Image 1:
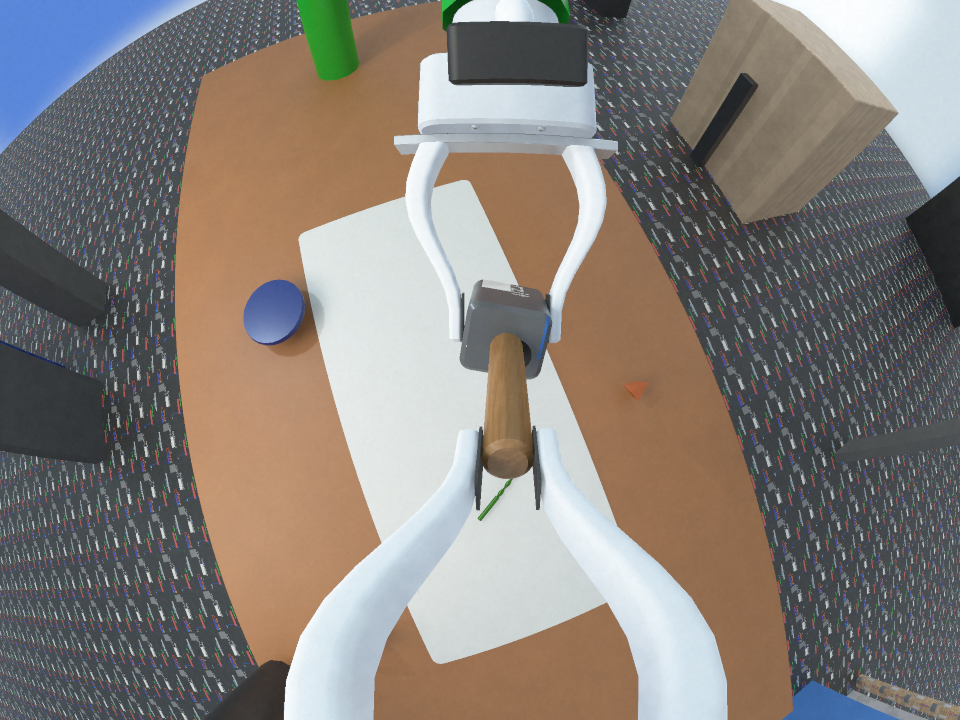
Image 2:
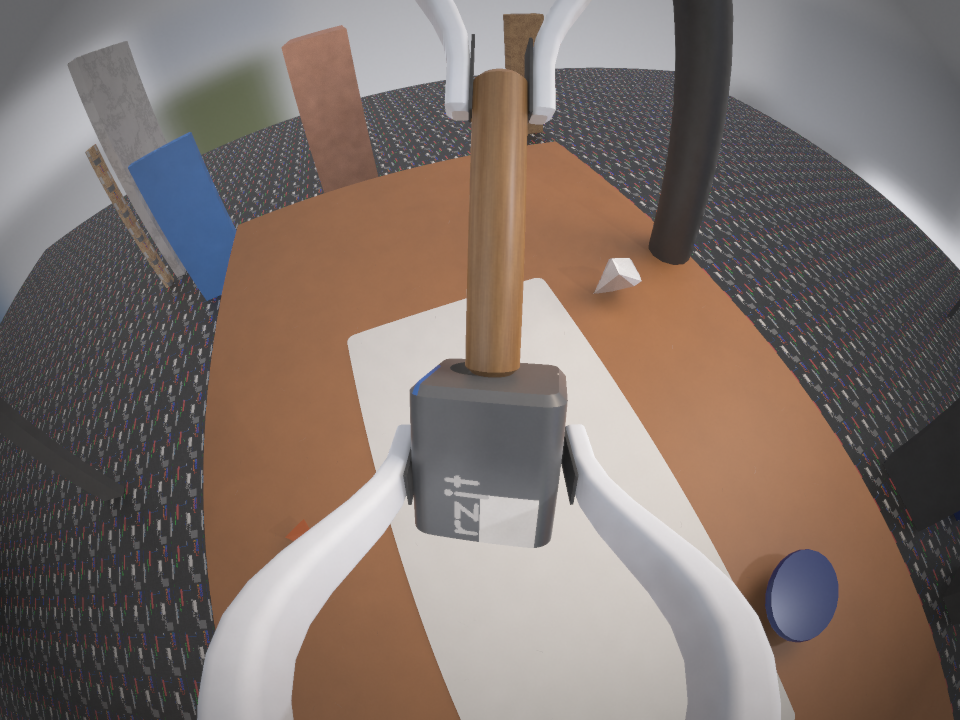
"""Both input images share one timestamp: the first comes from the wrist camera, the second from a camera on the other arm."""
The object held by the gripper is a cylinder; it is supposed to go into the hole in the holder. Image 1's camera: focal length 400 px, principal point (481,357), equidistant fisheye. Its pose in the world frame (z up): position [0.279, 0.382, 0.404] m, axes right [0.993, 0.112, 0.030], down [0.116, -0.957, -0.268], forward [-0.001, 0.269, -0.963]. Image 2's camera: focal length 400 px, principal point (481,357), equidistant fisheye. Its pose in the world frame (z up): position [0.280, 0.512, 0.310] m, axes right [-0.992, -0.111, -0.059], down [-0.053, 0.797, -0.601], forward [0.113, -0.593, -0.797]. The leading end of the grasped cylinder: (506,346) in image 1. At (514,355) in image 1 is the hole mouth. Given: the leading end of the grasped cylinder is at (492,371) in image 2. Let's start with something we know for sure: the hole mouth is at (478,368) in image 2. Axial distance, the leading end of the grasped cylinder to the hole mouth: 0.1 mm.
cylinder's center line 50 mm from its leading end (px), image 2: (497,203)
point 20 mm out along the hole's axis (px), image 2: (479,304)
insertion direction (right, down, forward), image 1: [0.05, -0.42, 0.91]
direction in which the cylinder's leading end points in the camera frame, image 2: [-0.03, 0.97, 0.22]

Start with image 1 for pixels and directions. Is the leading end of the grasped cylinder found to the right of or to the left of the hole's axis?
left

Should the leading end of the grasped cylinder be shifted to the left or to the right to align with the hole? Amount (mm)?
right, 4.0 mm
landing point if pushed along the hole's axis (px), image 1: (506,346)

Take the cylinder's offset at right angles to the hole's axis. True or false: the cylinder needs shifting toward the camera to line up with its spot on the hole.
False

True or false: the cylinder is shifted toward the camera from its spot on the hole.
True
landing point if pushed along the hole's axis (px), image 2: (492,372)
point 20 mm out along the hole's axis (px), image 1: (515,373)
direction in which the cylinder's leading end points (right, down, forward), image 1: [0.05, -0.42, 0.91]
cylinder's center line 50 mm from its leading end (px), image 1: (507,396)

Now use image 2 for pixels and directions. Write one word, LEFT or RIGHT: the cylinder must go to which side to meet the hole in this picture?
LEFT

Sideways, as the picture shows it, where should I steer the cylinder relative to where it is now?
Further left

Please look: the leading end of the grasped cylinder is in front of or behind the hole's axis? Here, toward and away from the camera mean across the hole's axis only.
in front

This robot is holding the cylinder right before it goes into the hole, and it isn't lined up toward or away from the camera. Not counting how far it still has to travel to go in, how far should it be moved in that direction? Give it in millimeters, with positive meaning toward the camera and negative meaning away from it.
-4.8 mm
